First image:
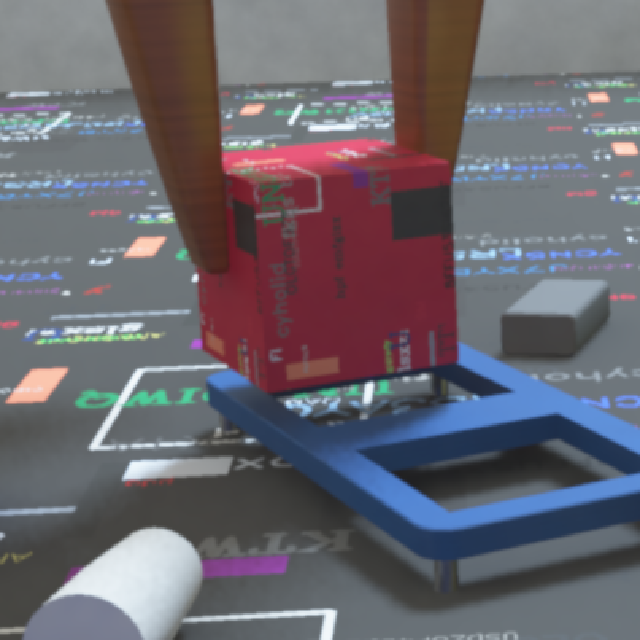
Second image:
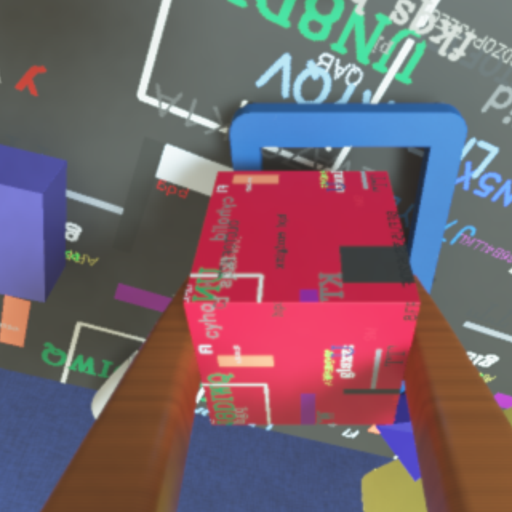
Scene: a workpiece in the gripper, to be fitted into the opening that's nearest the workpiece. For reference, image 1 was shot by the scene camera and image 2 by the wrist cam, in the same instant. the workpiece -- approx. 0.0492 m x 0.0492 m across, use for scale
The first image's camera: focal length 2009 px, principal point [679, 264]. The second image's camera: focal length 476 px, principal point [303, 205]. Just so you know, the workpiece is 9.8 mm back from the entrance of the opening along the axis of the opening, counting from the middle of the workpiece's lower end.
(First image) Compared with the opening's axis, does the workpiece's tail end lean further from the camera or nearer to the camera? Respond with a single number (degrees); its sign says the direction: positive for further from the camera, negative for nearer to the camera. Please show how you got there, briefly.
If it were straight, the workpiece would be seen about 76° from end-on
It's seen about 76° from end-on
Its tail end leans 76 - 76 = 0°
Final answer: 0
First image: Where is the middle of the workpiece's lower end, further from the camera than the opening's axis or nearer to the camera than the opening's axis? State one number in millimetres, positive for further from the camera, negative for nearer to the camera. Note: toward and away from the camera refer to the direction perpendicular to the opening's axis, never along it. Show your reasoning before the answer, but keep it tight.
The first image: leading end at [328, 356], opening at [378, 385]
The second image: leading end at [302, 234], opening at [341, 214]
Let g be the gap along the axis, d the offset away from the first image's camera, and s the offset to the right in the first image
s ≈ -11.9 mm
In the first image it looks 8.1 mm out along the axis: 0.97 g + 0.26 d = 8.1
In the second image it looks 5.4 mm out along the axis: 0.62 g - 0.69 d + 0.37 s = 5.4
Solving: g = 9.8 mm, d = -5.4 mm
Final answer: -5.4
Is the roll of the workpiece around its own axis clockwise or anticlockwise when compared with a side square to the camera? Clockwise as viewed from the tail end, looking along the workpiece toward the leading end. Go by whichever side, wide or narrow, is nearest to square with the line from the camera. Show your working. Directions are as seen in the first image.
Across its leading end, its midline runs from [233, 371] to [419, 341]
Square to the camera, that would run from [228, 362] to [427, 349]
So it's rolled about 20° anticlockwise
Final answer: anticlockwise
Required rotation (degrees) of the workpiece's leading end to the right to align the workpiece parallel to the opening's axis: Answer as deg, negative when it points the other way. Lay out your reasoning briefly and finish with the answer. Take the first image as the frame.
Leading end at [328, 356]
30 mm back along its center line: [321, 238]
If it were straight, that would be at [321, 238]
The difference has a component of 0.0 px to the left
At about 4.11 px/mm, that's 0.0 / 4.11 = 0.0 mm
Its tail end leans asin(0.0 / 30) = 0° that way
Final answer: 0
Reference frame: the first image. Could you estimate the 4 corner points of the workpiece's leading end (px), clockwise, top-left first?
[202, 350], [382, 323], [459, 362], [267, 393]
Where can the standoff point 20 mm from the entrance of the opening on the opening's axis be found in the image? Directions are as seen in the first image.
[373, 308]
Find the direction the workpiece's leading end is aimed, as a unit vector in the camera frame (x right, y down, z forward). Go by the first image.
[0.02, 0.98, 0.21]
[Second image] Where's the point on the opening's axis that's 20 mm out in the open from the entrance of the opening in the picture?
[345, 255]
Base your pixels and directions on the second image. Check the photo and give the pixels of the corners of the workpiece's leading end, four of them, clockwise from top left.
[217, 170], [387, 170], [372, 287], [232, 287]
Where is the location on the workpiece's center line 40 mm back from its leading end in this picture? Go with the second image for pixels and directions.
[302, 338]
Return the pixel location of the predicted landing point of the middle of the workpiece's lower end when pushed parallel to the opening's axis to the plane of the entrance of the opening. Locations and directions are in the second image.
[302, 215]
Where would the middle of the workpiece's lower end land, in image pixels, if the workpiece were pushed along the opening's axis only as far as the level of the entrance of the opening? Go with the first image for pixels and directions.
[330, 394]
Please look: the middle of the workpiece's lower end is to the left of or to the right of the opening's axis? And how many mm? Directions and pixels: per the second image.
left, 13.1 mm
